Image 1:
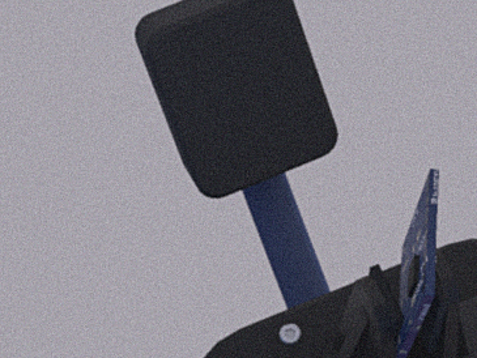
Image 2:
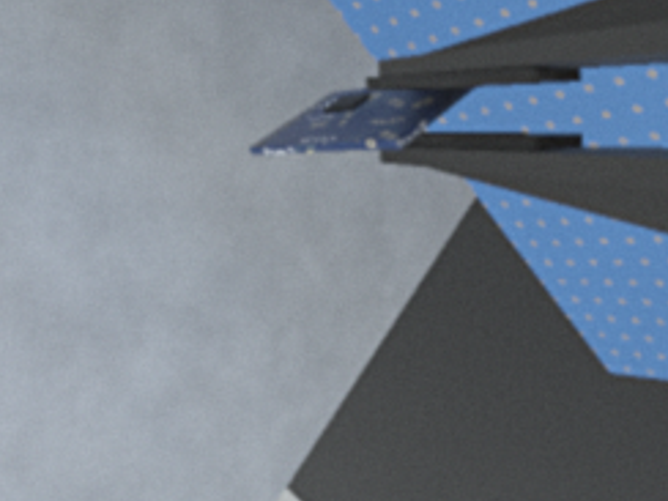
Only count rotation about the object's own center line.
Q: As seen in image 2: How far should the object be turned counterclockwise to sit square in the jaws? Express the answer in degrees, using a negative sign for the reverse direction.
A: -27
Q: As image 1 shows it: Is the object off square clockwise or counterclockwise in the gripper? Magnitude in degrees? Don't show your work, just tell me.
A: 27 degrees clockwise
